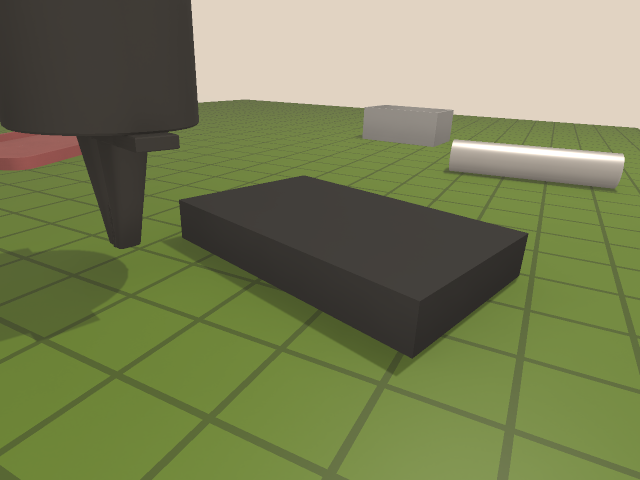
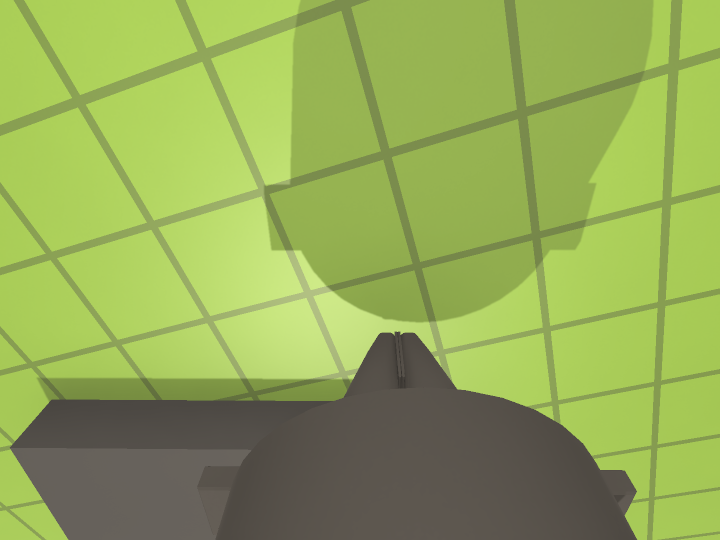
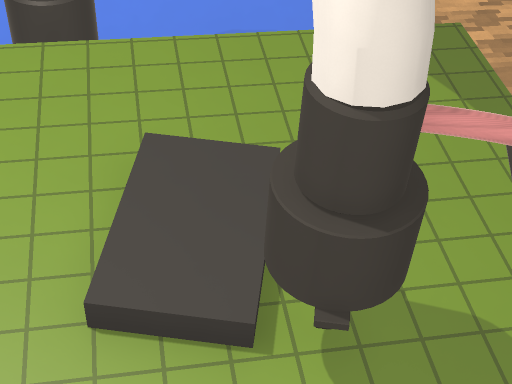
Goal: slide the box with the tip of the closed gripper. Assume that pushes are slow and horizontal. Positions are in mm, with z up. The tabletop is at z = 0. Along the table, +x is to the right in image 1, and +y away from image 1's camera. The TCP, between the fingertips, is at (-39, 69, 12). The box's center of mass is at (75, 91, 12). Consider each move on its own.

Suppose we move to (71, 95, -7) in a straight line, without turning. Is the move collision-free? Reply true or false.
false

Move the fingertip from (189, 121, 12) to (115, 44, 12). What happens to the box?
It slides, and turns clockwise by about 30° (seen from above).

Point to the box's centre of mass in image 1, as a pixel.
(339, 235)

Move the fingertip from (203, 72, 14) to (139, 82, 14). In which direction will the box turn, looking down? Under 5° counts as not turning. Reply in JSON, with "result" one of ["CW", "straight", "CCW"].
{"result": "CW"}

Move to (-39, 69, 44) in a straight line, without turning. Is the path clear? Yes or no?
Yes

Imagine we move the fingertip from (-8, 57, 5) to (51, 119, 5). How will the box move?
It slides, and turns clockwise by about 25° (seen from above).

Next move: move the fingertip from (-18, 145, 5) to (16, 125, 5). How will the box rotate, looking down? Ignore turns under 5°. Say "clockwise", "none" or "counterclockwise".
none

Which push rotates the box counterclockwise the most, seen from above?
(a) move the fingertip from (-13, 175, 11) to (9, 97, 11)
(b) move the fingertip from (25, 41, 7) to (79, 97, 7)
(a)

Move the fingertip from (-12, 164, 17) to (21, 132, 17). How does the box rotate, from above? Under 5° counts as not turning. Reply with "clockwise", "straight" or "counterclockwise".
straight

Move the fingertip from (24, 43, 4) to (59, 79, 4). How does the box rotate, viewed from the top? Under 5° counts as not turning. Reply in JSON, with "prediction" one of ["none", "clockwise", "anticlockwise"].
{"prediction": "none"}

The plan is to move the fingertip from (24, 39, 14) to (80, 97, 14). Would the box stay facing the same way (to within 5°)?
Yes

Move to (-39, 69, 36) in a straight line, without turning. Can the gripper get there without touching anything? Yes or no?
Yes

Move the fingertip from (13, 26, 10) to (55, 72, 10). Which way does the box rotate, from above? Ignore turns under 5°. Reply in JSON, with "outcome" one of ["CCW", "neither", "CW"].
{"outcome": "neither"}

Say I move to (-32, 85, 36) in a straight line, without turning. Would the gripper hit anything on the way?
No

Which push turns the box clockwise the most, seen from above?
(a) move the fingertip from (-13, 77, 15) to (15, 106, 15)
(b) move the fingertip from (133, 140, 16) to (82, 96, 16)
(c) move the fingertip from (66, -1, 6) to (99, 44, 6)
(a)
